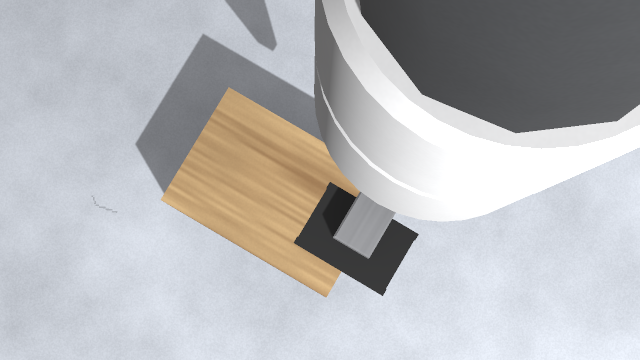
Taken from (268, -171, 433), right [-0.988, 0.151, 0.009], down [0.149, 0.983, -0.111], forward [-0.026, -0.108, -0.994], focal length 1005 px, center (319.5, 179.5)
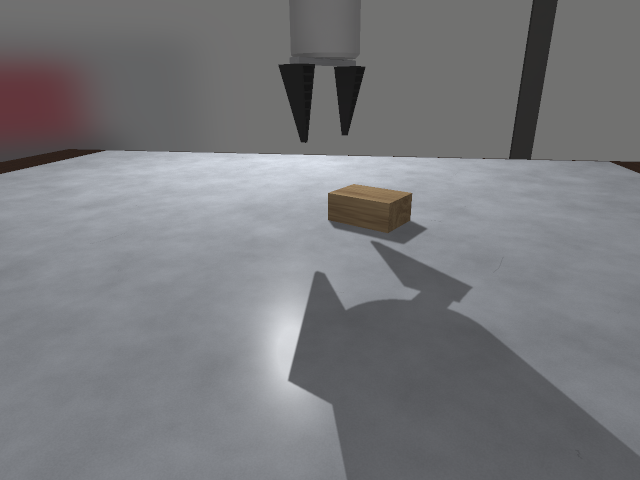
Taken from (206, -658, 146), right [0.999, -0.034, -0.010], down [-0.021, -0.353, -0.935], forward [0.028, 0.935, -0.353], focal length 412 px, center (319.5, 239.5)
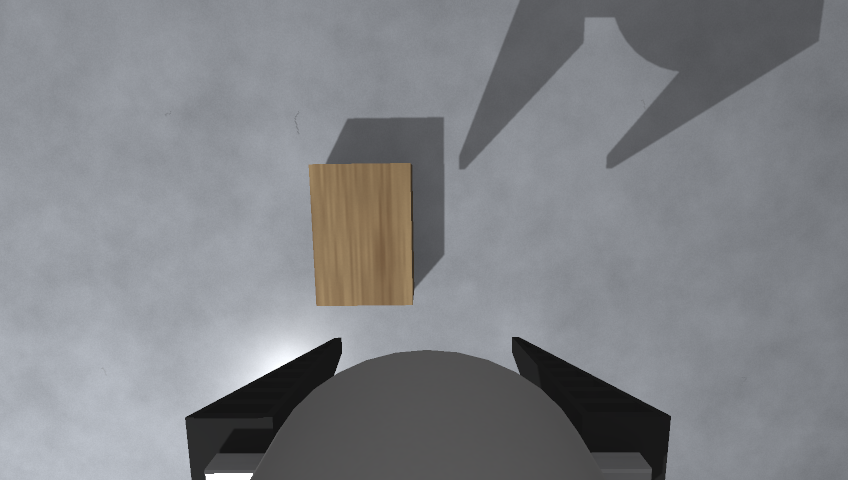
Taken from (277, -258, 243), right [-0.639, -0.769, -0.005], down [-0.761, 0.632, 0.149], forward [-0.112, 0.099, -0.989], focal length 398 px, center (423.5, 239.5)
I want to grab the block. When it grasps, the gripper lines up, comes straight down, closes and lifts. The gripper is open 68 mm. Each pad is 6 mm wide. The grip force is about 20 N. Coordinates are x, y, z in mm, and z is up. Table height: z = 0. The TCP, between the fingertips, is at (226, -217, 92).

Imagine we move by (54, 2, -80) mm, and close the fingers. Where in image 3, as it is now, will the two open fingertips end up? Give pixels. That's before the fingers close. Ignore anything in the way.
(307, 223) and (423, 222)

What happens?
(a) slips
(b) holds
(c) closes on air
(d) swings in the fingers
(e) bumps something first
b
